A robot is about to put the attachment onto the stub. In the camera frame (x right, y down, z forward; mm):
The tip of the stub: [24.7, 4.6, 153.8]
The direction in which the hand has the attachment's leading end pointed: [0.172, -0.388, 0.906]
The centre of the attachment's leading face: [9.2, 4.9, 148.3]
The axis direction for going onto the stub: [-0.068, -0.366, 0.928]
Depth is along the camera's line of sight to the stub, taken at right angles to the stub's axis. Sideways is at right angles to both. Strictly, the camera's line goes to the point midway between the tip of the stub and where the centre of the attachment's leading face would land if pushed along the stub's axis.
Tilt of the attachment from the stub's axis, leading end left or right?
Right
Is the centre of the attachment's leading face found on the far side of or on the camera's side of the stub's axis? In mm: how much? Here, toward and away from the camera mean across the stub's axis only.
8 mm to the camera's side
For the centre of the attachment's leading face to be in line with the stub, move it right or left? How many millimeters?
14 mm right
